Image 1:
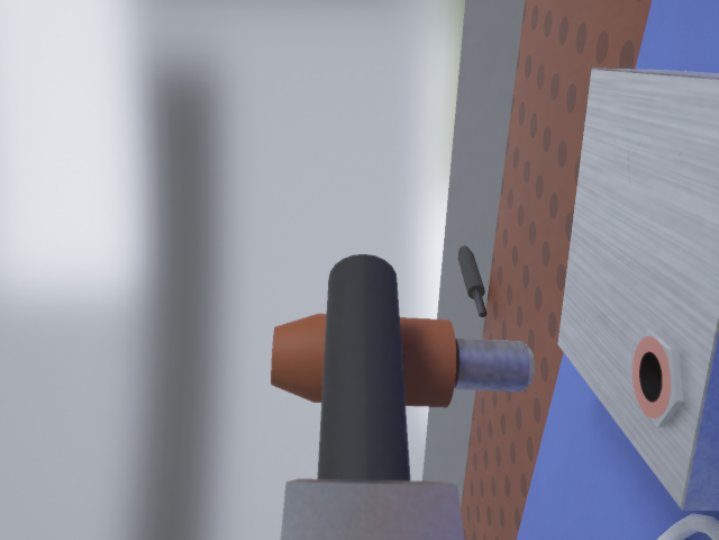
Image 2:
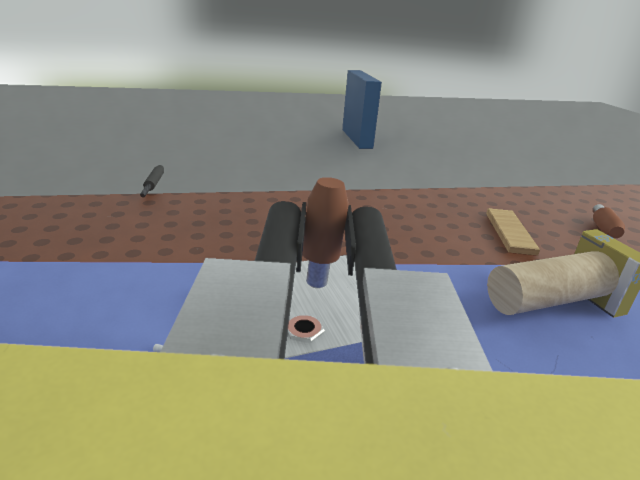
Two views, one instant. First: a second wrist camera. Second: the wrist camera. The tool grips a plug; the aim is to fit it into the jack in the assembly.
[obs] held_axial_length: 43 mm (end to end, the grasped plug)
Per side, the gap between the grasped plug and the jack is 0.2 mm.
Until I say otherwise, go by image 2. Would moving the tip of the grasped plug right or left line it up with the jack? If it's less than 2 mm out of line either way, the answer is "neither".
left
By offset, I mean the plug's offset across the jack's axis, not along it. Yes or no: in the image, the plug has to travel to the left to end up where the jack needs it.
Yes
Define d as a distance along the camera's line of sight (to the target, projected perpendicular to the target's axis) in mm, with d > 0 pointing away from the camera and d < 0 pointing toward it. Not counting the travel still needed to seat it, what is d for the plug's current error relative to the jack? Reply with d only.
-1.1
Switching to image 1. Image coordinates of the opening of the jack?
x=650, y=376
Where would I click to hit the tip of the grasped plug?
x=528, y=366
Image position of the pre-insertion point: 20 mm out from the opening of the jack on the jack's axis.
x=536, y=376
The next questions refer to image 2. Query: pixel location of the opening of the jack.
x=304, y=326
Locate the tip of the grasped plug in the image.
x=316, y=284
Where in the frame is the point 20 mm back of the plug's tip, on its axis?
x=322, y=239
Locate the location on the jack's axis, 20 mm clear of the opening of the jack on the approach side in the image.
x=307, y=286
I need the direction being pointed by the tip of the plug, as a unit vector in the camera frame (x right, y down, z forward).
[-0.12, 0.87, 0.48]
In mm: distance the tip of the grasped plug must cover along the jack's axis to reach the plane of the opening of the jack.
22.3 mm
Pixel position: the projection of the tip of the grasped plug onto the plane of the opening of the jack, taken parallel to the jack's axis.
x=313, y=328
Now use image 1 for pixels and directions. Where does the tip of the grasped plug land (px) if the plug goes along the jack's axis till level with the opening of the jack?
x=659, y=367
